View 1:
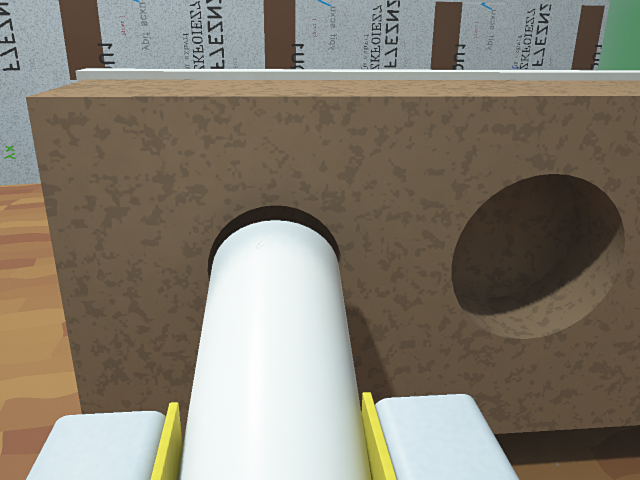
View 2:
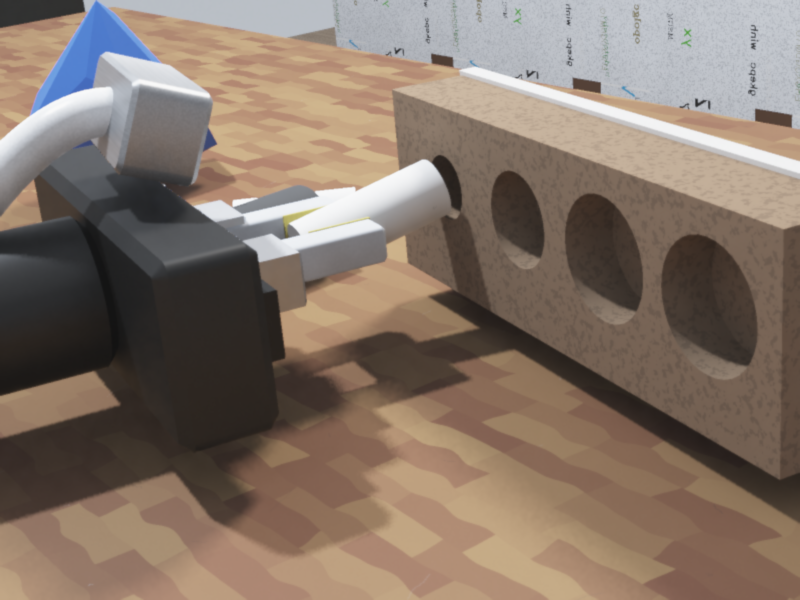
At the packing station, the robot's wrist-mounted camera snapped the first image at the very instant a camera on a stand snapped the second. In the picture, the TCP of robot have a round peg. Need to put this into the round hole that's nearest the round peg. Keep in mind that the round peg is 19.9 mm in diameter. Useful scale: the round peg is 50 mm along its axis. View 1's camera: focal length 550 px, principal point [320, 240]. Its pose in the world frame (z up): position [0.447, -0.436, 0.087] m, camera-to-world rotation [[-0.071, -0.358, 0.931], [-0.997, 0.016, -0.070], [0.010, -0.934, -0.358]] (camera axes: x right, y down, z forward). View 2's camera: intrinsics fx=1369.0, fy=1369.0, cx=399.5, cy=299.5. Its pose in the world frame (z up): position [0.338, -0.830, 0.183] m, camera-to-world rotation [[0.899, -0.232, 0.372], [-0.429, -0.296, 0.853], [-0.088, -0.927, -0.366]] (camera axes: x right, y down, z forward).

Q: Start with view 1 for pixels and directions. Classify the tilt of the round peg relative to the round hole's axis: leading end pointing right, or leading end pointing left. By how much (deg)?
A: right, 2°

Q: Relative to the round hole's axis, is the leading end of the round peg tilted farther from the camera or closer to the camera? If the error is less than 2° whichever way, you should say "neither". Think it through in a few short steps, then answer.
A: Leading end at [275, 273]
30 mm back along its center line: [275, 436]
If it were straight, that would be at [282, 390]
The difference has a component of 50.6 px farther from the camera
At about 7.46 px/mm, that's 50.6 / 7.46 = 6.8 mm
Its back end leans asin(6.8 / 30) = 13° that way, so its leading end points closer to the camera
Answer: closer

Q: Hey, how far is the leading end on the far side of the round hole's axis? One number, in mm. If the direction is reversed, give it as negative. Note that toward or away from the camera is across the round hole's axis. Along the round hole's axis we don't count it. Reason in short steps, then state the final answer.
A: View 1: leading end at [275, 273], round hole at [275, 269]
View 2: leading end at [435, 187], round hole at [445, 187]
Let g be the gap along the axis, d the offset away from view 1's camera, and s the offset to the right in view 1
s ≈ 0.0 mm
In view 1 it looks 0.7 mm out along the axis: 0.41 g + 0.91 d = 0.7
In view 2 it looks 3.3 mm out along the axis: 0.9 g + 0.13 d - 0.42 s = 3.3
Solving: g = 3.8 mm, d = -0.9 mm
Answer: -0.9
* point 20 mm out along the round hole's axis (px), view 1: [279, 331]
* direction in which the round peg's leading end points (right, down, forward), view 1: [-0.06, -0.56, 0.83]
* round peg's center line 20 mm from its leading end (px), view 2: [383, 212]
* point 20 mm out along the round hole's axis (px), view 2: [392, 200]
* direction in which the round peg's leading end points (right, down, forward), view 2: [0.86, -0.44, 0.28]
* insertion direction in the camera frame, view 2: [0.89, -0.24, 0.39]
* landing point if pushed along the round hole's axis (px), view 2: [445, 184]
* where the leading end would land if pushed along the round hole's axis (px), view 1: [275, 264]
